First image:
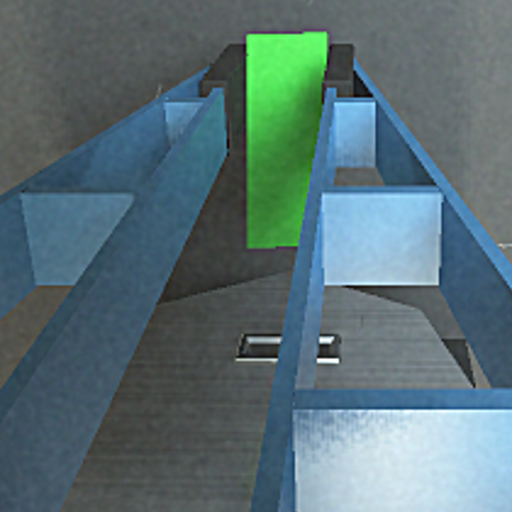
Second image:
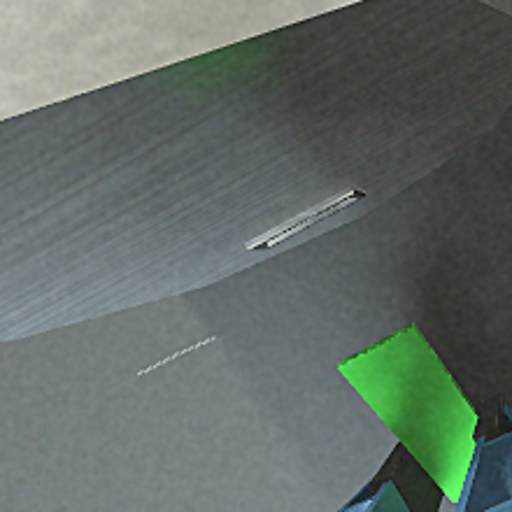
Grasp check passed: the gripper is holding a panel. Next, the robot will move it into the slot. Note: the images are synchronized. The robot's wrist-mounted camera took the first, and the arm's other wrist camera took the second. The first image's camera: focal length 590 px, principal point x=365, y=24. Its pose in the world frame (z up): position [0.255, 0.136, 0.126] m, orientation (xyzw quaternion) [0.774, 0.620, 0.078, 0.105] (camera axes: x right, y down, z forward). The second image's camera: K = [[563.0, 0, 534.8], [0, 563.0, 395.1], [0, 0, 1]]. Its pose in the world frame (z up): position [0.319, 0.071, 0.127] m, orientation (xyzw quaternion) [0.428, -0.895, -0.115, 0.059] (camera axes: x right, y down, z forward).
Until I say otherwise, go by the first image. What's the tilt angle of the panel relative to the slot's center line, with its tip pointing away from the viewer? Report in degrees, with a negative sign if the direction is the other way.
-22
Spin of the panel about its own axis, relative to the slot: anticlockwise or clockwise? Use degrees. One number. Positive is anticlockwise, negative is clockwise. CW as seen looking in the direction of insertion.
1
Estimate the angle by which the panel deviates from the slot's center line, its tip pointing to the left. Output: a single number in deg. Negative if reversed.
2
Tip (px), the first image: x=289, y=245
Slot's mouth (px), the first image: x=288, y=345
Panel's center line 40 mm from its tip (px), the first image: x=288, y=45
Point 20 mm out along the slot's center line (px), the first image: x=285, y=263
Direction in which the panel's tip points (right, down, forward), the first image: [0.02, 0.99, -0.11]
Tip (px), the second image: x=374, y=344
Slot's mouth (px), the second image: x=308, y=222
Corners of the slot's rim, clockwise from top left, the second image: x=261, y=245, x=348, y=199, x=353, y=200, x=269, y=245
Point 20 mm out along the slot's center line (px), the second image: x=367, y=326
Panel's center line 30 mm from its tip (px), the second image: x=457, y=450
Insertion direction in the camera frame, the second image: [-0.44, -0.87, -0.23]
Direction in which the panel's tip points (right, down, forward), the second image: [-0.43, -0.70, -0.57]
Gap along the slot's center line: 23.4 mm
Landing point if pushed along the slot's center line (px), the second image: x=306, y=225
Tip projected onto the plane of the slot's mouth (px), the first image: x=293, y=342
